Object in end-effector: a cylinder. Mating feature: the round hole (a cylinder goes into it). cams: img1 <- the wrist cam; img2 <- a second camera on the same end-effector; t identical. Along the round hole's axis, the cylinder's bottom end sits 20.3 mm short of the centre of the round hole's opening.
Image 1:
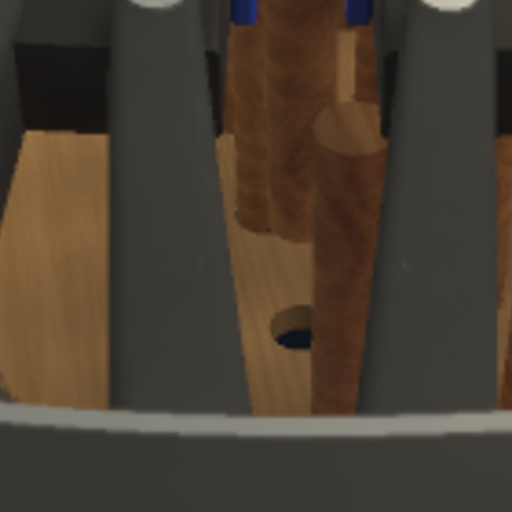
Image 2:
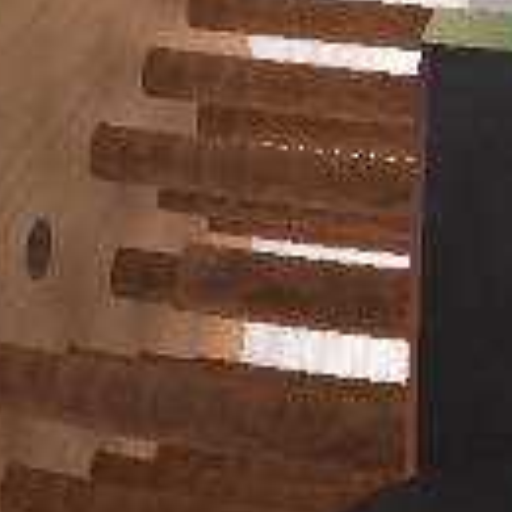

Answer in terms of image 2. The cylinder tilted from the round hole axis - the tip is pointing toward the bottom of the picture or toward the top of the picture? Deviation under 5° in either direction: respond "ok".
ok

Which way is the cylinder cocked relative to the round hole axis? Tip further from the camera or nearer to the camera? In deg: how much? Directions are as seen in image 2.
0°

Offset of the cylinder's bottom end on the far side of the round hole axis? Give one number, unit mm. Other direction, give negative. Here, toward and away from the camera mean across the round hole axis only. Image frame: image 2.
0.0
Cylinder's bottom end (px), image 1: (302, 220)
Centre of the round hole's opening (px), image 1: (302, 327)
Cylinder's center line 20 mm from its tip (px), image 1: (301, 96)
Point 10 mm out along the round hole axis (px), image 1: (302, 277)
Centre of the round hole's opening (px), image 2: (39, 249)
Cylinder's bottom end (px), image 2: (185, 272)
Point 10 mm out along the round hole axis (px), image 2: (109, 261)
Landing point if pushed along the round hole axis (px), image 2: (39, 249)
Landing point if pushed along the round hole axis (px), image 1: (302, 327)
